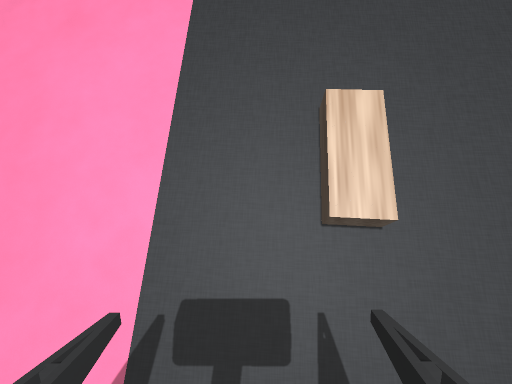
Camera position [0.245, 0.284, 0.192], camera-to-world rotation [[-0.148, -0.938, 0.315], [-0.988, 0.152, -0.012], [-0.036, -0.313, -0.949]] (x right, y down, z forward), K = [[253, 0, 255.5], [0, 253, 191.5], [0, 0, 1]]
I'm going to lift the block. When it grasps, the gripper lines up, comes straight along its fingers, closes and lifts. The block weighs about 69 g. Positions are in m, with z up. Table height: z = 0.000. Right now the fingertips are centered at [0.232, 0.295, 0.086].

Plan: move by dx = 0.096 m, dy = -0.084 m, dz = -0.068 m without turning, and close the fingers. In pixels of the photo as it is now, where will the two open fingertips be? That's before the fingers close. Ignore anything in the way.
[281, 148] and [407, 144]

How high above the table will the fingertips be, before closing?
0.018 m

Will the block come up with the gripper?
Yes

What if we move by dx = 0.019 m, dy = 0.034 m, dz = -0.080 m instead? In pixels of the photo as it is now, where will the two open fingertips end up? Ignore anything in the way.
[134, 278] and [269, 276]

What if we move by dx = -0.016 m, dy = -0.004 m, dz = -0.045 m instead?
[174, 336] and [353, 335]
